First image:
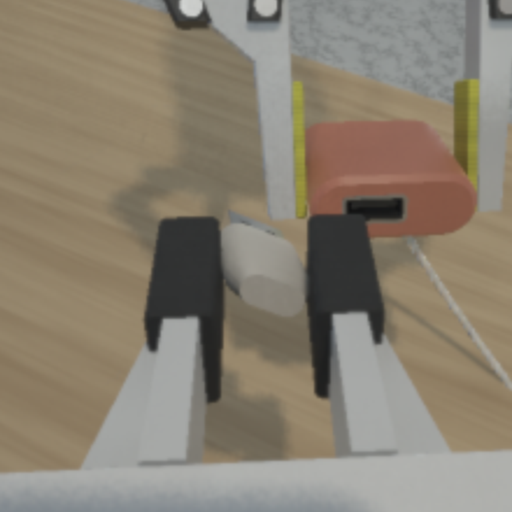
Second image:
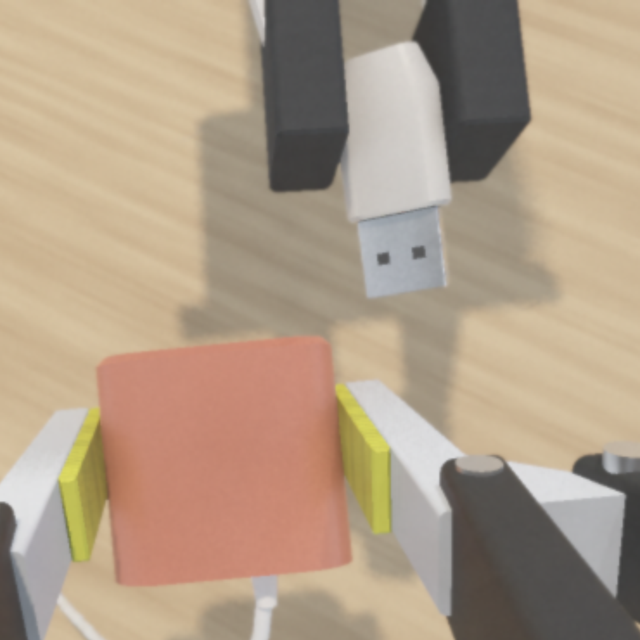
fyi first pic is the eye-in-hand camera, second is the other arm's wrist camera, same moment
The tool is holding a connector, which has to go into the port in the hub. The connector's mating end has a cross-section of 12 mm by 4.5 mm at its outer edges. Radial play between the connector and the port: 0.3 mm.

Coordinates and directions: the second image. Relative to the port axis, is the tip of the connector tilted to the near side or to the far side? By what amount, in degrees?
Far side, 10°
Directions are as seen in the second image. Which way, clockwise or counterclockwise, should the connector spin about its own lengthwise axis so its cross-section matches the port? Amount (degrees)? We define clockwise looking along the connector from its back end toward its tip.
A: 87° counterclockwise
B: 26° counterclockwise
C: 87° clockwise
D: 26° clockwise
B
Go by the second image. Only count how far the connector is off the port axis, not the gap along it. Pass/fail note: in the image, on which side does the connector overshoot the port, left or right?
Right
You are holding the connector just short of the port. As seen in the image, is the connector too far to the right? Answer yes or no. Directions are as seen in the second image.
Yes
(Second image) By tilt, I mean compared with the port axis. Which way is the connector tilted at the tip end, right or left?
Right
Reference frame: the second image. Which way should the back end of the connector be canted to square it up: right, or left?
It should be canted right.
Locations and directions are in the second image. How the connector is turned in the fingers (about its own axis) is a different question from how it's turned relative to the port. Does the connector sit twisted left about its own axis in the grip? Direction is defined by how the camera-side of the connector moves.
Yes
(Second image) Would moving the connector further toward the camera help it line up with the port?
Yes
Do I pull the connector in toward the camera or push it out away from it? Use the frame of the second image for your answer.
Pull it in toward the camera, 4.7 mm.
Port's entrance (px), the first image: (374, 209)
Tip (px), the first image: (250, 229)
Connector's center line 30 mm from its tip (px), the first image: (269, 284)
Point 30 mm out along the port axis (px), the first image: (404, 282)
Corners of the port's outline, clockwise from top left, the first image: (345, 200), (404, 197), (402, 219), (345, 221)
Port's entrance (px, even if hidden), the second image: (241, 346)
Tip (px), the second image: (408, 292)
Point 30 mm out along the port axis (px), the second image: (223, 154)
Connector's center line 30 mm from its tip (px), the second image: (383, 91)
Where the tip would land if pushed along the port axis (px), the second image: (412, 330)
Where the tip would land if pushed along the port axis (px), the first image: (249, 216)
